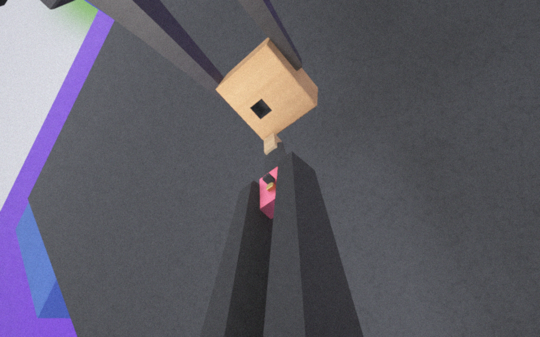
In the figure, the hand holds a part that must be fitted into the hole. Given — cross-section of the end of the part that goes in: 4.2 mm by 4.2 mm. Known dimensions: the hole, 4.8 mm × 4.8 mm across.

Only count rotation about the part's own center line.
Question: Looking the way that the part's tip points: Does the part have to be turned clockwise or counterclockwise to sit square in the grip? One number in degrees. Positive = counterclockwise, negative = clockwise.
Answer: 6
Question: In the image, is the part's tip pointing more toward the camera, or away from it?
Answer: away
